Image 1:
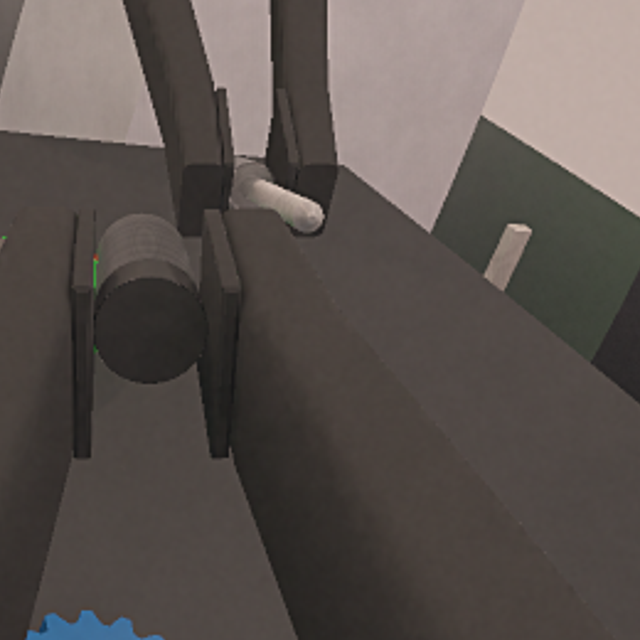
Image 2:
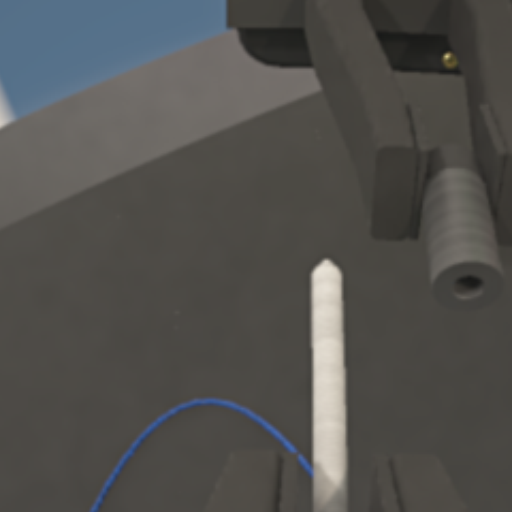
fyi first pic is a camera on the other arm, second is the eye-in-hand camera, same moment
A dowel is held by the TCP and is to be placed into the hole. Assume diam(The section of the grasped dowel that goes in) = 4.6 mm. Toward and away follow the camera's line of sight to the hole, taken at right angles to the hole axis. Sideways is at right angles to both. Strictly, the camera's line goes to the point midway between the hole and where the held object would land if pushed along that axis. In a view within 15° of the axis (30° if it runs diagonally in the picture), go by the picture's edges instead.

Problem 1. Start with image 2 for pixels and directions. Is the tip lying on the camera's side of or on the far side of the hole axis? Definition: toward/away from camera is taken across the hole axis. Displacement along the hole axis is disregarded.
Camera's side
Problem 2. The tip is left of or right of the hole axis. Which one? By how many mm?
Left, 23 mm
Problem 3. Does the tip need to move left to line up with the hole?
No
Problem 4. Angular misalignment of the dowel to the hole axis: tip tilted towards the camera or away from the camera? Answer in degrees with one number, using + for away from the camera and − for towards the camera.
-6
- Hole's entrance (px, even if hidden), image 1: (141, 256)
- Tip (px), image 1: (312, 219)
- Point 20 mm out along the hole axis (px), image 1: (137, 225)
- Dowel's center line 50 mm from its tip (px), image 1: (252, 188)
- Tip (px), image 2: (326, 262)
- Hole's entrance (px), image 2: (468, 287)
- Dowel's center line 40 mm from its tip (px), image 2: (330, 487)
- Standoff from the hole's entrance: 1 mm
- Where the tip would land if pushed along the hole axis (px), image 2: (326, 259)
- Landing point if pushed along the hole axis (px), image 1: (313, 220)
